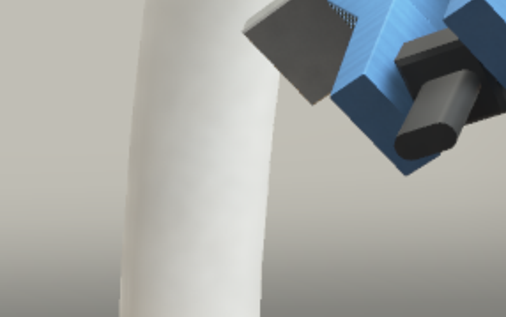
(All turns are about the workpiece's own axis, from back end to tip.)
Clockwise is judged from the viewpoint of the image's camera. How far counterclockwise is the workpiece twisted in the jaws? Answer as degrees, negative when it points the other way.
-15.6

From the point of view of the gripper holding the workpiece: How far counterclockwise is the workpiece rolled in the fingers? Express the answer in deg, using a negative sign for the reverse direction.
15.6

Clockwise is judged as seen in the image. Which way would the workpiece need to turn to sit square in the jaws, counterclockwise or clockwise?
Counterclockwise

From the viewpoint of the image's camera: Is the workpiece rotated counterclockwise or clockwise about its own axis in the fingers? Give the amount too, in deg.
Clockwise, 15.6°
